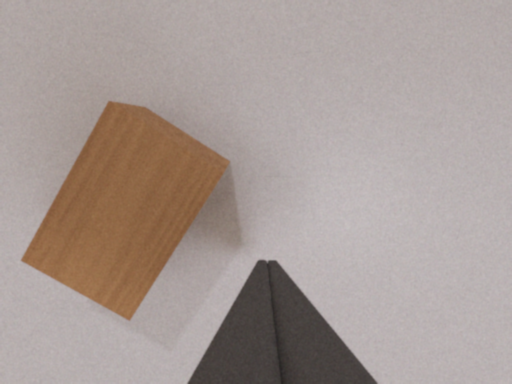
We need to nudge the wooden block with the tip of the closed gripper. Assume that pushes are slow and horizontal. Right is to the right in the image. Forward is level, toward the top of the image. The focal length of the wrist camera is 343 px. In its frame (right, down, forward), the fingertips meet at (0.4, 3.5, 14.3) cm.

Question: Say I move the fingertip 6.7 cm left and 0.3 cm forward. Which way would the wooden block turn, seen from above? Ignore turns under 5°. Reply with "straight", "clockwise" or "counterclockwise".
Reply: clockwise
